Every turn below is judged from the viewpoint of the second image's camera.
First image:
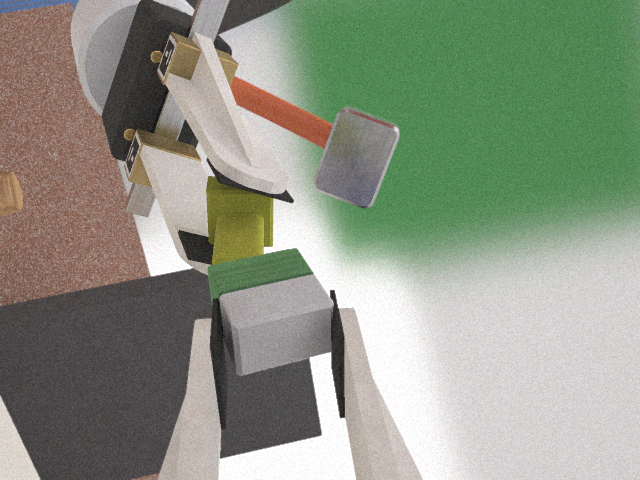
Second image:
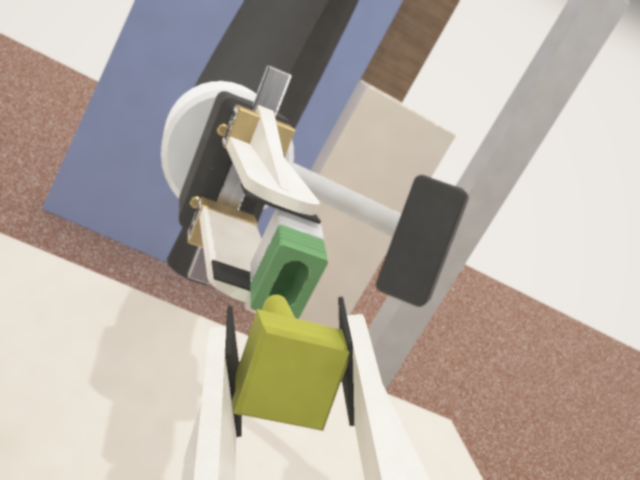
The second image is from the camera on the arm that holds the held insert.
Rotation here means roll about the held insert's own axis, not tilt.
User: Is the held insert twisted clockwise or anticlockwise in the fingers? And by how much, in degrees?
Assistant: 22 deg clockwise
